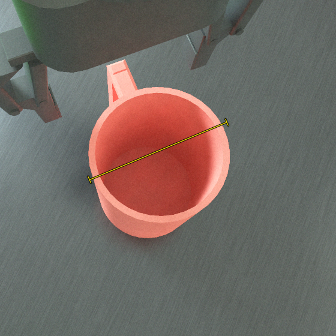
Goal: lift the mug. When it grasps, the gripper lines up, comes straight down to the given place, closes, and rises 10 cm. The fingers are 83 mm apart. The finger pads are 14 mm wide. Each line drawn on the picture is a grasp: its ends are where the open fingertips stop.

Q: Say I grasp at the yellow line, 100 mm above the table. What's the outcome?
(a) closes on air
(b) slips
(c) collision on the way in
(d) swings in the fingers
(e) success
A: e
